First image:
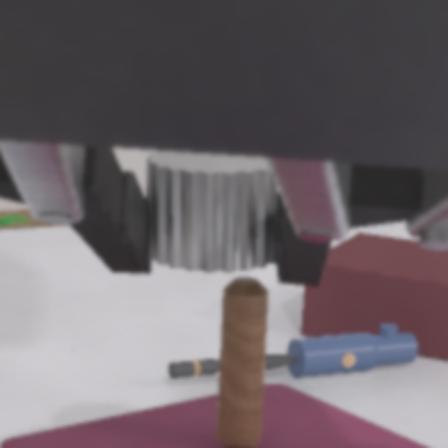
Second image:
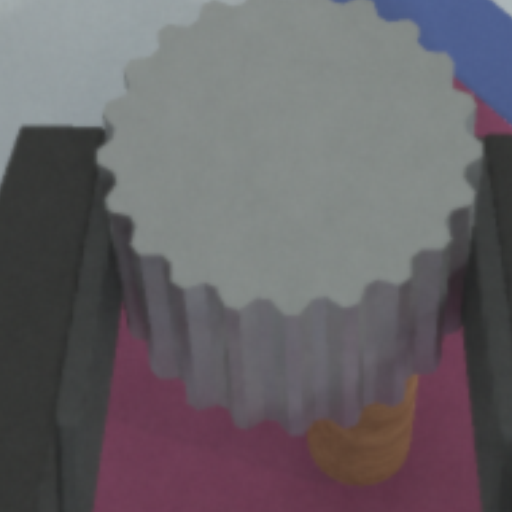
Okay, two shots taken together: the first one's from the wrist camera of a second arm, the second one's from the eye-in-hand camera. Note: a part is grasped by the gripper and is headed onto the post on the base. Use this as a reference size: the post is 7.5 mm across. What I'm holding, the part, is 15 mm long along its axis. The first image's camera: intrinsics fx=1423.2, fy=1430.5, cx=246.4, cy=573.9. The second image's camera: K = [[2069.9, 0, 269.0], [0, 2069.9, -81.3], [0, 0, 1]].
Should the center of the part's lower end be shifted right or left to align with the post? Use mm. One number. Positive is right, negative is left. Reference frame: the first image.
+5
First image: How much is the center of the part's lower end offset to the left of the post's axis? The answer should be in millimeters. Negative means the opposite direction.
+5
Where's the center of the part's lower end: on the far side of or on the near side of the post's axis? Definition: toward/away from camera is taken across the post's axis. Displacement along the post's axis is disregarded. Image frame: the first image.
Near side
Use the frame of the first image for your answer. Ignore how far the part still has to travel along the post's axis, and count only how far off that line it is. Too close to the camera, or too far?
Too close.
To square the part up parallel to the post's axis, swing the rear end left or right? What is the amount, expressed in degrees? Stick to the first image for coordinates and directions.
2° right
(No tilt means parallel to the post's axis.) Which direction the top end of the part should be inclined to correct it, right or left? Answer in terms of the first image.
It should be inclined to the right.
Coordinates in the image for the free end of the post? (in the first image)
[246, 280]
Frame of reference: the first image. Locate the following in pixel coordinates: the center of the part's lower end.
[214, 255]
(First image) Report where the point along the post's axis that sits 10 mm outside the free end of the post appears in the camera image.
[249, 216]
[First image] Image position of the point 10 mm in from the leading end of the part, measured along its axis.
[214, 189]
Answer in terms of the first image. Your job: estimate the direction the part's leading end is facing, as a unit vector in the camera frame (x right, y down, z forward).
[-0.02, 0.89, 0.46]
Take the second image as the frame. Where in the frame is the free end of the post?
[373, 249]
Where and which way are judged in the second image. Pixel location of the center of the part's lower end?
[294, 271]
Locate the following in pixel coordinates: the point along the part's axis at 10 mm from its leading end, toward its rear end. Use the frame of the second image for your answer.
[291, 184]
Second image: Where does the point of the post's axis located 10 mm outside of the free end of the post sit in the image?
[379, 162]
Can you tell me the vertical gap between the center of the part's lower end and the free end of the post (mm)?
5
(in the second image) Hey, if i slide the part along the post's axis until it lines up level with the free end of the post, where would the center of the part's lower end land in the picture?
[293, 309]
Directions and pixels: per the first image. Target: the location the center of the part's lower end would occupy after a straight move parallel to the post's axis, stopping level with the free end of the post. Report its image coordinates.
[213, 285]
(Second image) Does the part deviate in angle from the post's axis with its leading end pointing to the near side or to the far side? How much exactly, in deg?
1° to the far side
